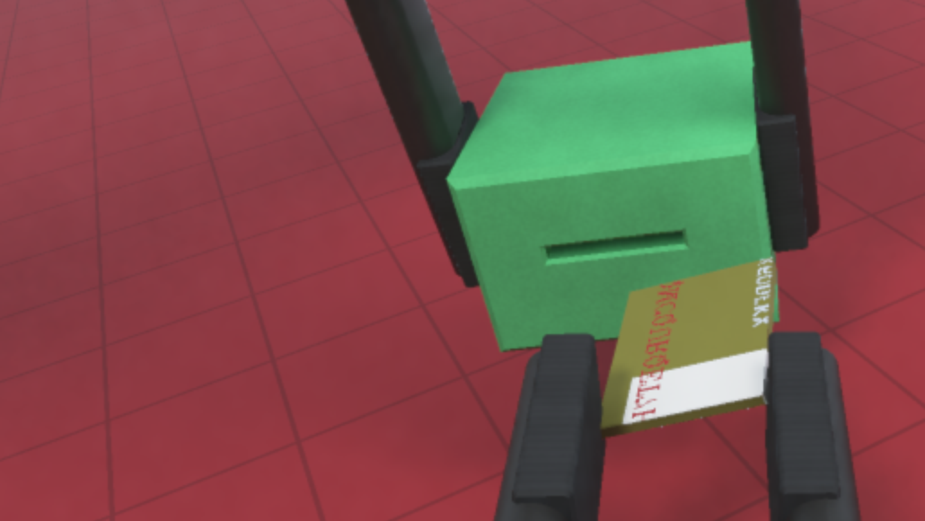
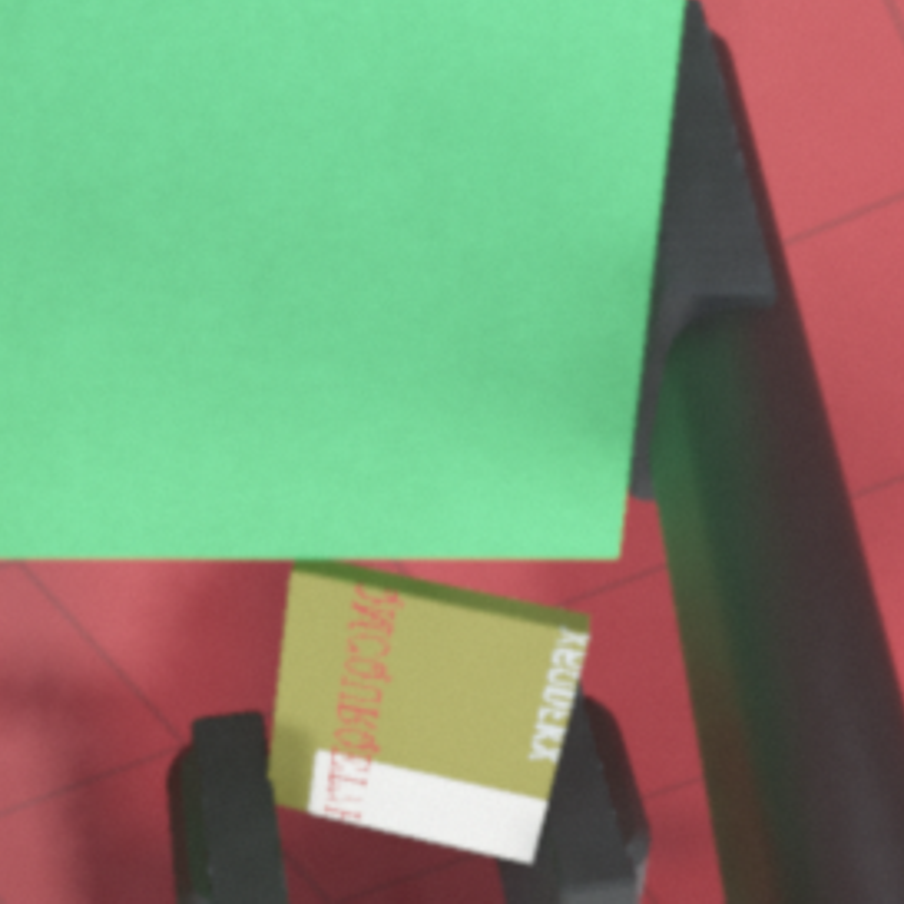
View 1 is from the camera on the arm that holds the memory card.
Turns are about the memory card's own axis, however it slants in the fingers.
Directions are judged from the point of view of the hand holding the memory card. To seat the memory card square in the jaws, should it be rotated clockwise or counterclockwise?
clockwise
